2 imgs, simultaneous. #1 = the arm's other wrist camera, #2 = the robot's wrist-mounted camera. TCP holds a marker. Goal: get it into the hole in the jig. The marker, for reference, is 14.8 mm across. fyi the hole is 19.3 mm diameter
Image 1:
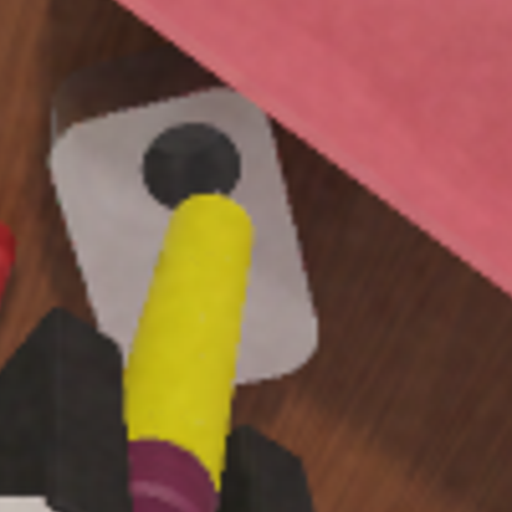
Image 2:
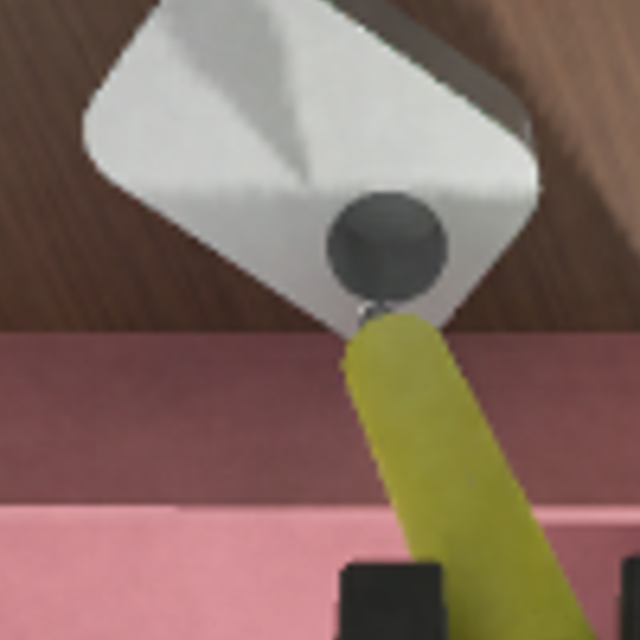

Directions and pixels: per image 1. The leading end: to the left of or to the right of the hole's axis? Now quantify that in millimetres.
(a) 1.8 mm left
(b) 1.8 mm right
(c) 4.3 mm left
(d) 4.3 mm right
d
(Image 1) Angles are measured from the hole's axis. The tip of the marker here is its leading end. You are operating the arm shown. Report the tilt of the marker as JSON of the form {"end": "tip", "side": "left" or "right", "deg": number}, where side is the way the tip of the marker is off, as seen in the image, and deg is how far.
{"end": "tip", "side": "right", "deg": 7}
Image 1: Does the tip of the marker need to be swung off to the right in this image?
No.
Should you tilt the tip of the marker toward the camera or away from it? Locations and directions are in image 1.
toward
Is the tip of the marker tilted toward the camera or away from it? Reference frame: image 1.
away
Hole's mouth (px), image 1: (191, 168)
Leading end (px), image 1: (218, 194)
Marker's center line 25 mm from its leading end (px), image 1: (208, 241)
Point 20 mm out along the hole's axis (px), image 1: (198, 214)
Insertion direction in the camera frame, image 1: [0.05, -0.47, 0.88]
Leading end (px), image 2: (370, 304)
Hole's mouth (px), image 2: (387, 248)
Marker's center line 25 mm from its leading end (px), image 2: (399, 370)
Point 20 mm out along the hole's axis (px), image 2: (384, 295)
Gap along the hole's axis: 14.7 mm
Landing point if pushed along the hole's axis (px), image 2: (373, 270)
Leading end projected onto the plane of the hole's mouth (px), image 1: (212, 161)
